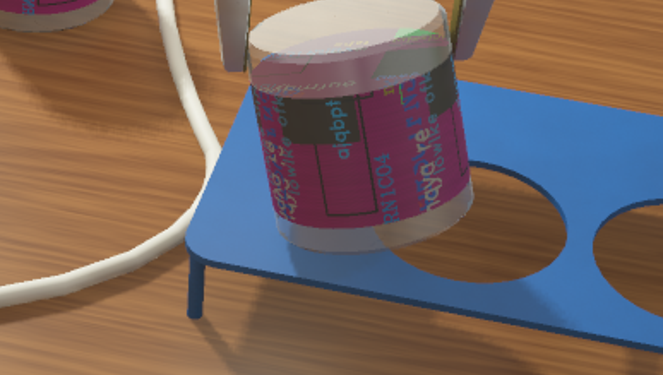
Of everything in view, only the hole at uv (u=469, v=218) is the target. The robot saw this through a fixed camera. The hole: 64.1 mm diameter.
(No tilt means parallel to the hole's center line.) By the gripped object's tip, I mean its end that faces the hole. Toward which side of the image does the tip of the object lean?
Right

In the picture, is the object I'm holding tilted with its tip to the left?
No

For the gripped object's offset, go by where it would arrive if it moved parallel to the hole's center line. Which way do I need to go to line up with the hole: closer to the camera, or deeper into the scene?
Deeper into the scene.

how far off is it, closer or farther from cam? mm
closer, 19 mm

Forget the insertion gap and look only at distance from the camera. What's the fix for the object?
Move it away from the camera.

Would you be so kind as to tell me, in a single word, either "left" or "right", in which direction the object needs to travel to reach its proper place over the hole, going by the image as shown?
right

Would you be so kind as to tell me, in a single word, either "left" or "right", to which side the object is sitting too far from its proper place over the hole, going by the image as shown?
left

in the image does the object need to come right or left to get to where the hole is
right

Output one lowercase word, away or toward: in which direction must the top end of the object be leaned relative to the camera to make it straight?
toward

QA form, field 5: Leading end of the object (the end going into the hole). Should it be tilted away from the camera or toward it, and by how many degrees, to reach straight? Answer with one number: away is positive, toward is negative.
14°

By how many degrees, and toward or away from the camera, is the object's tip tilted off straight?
14 degrees, toward the camera.
